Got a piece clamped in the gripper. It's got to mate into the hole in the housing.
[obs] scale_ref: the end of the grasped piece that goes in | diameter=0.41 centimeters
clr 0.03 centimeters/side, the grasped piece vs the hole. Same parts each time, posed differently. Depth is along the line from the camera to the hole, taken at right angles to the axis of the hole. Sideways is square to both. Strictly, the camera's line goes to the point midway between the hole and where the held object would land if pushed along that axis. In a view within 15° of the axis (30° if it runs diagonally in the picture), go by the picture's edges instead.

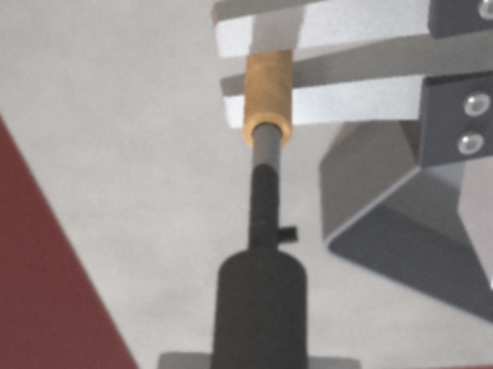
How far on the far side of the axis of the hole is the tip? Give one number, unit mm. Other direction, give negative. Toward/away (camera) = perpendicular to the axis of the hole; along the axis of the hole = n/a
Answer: 0.0

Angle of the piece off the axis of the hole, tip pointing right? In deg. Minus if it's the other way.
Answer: 0

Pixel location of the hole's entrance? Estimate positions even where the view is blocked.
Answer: (267, 134)

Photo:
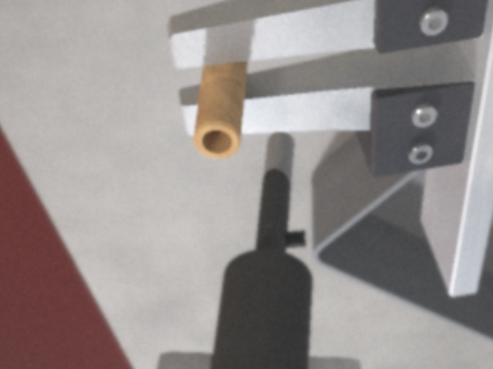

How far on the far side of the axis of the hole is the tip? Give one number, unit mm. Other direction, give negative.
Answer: -3.7

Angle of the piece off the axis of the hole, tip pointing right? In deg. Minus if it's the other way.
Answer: 2

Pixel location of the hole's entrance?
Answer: (216, 142)

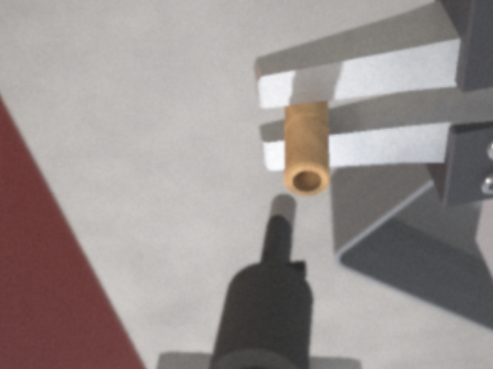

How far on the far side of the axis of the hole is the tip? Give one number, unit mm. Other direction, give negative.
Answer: 1.6

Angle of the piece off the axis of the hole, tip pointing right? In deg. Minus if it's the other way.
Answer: 3

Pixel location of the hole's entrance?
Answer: (306, 181)

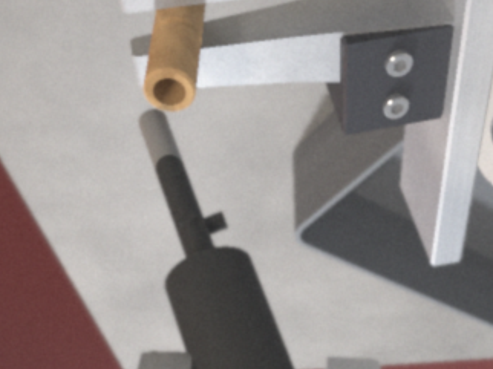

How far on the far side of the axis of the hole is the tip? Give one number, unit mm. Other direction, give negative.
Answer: 3.6

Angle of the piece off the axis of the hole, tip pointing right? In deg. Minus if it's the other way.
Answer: -21

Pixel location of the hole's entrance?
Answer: (169, 92)

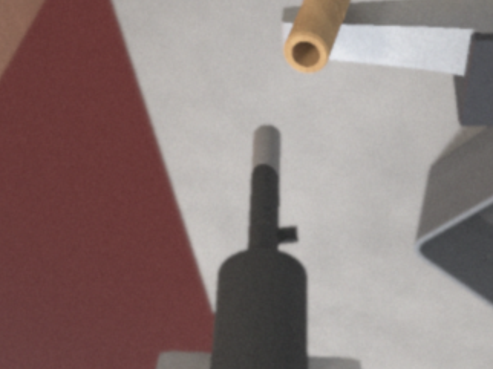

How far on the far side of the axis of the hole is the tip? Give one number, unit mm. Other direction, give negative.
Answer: 1.6

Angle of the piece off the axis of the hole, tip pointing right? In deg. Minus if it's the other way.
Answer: -14

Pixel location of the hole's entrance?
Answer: (305, 54)

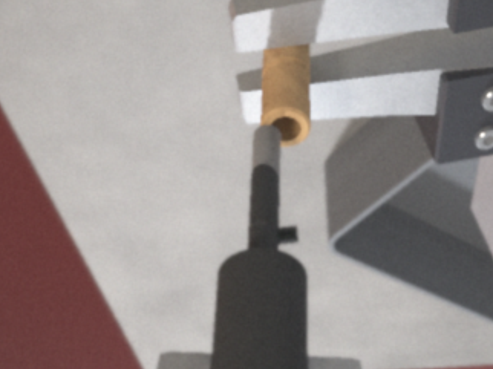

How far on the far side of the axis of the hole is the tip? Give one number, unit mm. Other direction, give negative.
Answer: 1.0

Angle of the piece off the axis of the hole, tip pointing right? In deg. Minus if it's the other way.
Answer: 0

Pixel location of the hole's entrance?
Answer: (285, 129)

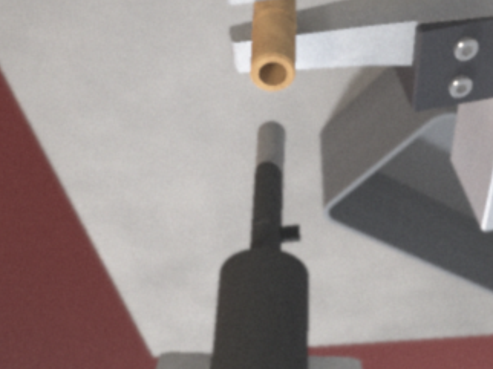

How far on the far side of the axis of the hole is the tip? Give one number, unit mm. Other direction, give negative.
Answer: -3.2

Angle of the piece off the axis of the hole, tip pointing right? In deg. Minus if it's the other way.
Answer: 1

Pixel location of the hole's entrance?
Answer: (272, 74)

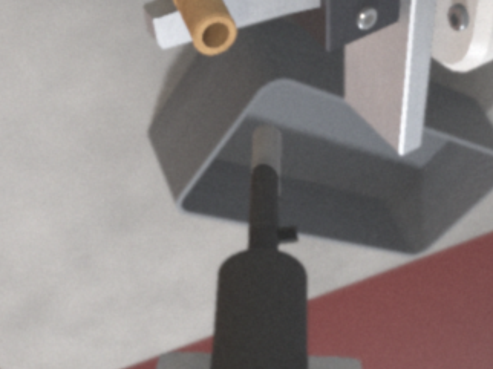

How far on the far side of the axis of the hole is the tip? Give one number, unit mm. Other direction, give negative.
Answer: 1.3

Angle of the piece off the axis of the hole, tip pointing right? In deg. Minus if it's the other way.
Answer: 19

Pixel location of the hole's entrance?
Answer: (215, 35)
